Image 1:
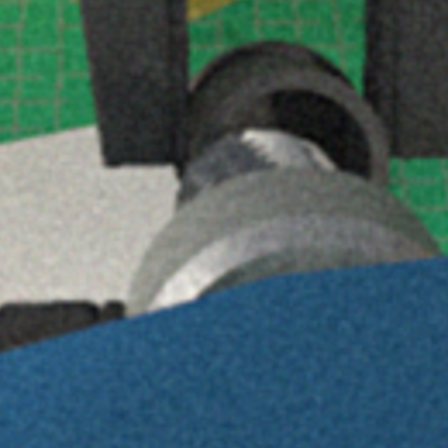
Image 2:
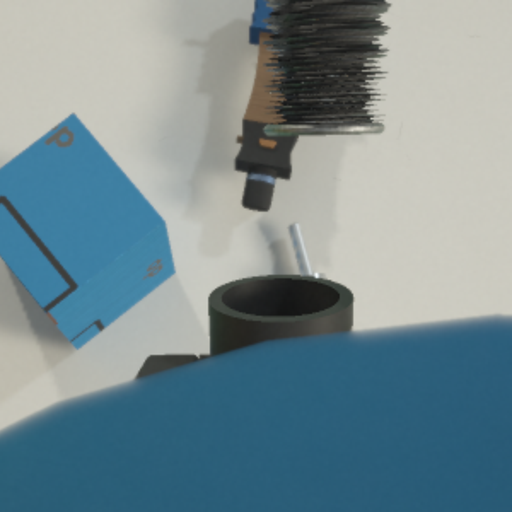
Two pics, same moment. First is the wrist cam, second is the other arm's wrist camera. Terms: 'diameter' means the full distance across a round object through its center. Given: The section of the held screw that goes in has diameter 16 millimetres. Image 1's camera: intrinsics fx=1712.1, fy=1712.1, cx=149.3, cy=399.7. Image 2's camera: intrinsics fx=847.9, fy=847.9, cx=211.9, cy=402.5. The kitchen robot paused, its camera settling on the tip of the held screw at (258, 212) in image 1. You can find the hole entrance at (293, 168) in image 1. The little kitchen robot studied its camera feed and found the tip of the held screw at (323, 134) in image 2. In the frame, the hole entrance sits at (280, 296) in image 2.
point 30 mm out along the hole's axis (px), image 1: (334, 216)
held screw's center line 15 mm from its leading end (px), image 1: (273, 265)
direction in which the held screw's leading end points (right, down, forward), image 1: [-0.02, -0.39, 0.92]
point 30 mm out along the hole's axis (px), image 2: (279, 63)
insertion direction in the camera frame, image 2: [0.04, 0.90, 0.44]
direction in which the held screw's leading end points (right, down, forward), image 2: [0.02, 0.95, 0.31]
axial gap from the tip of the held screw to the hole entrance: 21.3 mm
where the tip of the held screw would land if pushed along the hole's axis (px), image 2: (320, 292)
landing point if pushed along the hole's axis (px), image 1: (237, 179)
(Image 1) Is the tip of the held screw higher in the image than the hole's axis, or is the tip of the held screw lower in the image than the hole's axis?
lower
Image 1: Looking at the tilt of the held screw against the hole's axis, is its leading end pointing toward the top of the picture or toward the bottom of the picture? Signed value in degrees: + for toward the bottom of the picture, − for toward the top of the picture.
-7.6
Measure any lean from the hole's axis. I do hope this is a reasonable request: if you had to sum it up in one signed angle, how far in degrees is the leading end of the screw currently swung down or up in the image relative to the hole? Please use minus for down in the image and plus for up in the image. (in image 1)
+7.6°
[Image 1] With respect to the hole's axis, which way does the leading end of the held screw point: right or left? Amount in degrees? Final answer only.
right, 0.8 degrees
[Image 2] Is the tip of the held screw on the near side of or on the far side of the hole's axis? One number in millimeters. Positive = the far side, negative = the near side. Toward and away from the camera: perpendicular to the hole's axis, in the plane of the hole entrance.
1.4
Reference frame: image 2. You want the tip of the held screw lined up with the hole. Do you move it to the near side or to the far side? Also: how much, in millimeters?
near side, 1.4 mm
